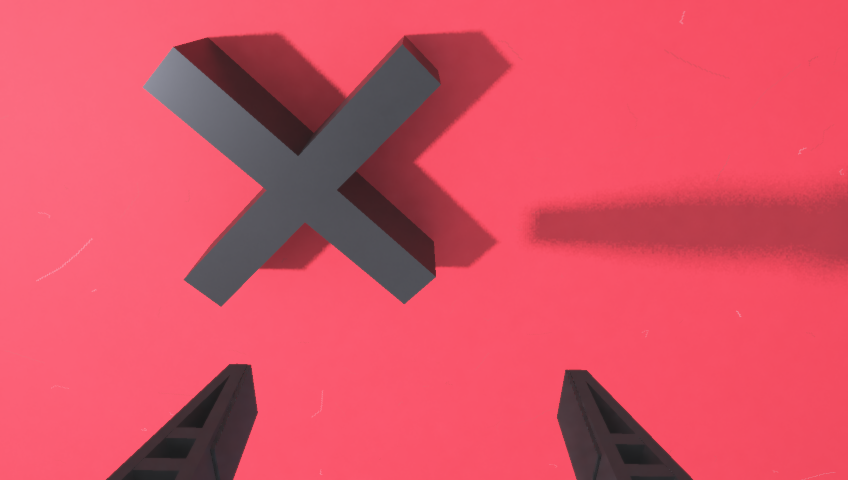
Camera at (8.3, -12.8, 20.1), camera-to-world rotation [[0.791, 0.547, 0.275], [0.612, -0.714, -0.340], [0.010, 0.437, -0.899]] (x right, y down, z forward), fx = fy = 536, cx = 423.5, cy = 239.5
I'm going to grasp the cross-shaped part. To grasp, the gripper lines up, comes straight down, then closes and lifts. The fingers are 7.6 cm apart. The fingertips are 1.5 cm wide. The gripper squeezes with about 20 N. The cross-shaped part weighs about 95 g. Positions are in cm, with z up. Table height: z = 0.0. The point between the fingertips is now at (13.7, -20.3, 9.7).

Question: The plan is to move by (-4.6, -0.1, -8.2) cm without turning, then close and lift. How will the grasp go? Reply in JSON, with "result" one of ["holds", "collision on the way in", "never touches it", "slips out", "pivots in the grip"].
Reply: {"result": "holds"}

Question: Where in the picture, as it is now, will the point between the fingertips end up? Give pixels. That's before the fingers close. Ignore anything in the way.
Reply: (310, 177)

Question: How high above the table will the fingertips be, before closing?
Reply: 1.6 cm

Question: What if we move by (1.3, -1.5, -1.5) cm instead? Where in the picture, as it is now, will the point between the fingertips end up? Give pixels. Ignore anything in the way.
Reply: (416, 409)

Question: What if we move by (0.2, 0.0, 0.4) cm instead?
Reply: (413, 406)

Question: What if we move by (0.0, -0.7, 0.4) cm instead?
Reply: (391, 420)

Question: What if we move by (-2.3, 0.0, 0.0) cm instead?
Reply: (331, 346)

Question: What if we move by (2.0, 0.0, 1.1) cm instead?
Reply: (476, 464)

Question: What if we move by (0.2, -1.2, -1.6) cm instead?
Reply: (389, 379)

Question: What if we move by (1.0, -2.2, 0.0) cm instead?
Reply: (389, 459)

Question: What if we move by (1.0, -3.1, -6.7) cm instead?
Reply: (383, 333)
